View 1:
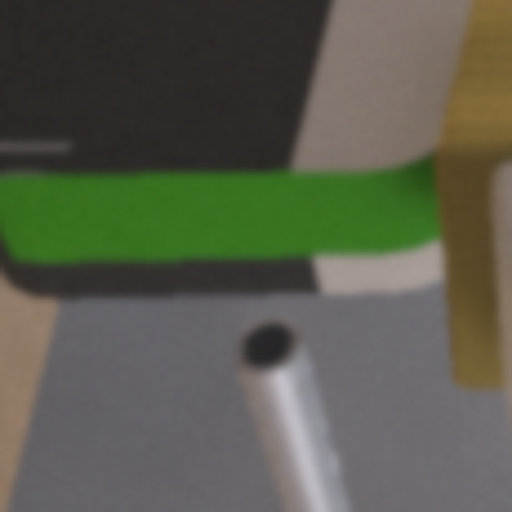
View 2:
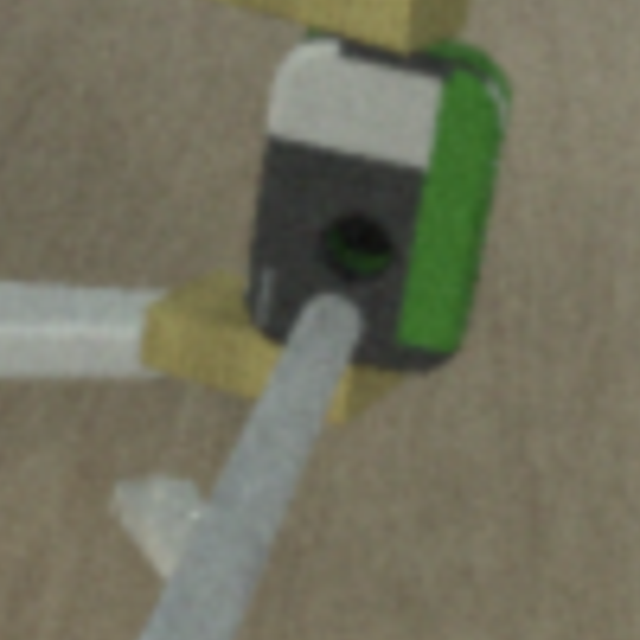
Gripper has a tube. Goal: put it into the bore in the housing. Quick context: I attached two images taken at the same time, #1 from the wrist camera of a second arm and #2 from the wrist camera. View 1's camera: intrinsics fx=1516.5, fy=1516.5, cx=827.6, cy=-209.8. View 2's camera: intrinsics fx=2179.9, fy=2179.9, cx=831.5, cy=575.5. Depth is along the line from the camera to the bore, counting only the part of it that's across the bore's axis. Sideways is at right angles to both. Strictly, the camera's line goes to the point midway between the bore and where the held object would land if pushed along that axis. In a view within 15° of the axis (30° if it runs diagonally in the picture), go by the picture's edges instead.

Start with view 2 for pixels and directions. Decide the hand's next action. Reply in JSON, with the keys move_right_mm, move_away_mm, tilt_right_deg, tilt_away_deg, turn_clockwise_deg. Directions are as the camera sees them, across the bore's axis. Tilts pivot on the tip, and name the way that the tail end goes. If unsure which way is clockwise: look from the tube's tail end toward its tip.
{"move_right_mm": -0.6, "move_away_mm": 0.1, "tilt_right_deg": 0, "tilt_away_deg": 0, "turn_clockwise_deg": 0}
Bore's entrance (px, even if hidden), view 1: (210, 174)
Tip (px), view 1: (267, 344)
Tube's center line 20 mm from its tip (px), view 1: (301, 454)
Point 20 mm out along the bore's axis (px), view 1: (254, 313)
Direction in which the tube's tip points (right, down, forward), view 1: [0.07, -0.78, -0.63]
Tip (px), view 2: (331, 322)
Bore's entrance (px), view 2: (357, 251)
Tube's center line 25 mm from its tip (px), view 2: (293, 405)
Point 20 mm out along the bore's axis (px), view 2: (333, 303)
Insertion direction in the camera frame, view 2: [-0.07, -0.41, 0.91]
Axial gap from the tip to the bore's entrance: 26.0 mm
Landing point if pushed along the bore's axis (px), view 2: (362, 252)
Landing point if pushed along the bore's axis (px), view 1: (212, 168)
